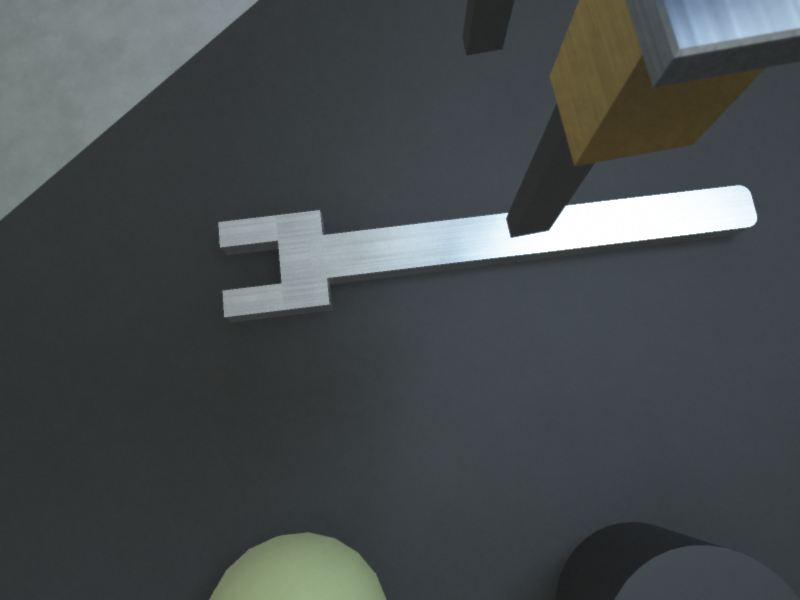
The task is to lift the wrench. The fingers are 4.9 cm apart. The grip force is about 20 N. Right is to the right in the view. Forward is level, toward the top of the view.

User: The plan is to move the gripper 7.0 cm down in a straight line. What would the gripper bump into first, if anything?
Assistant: Nothing
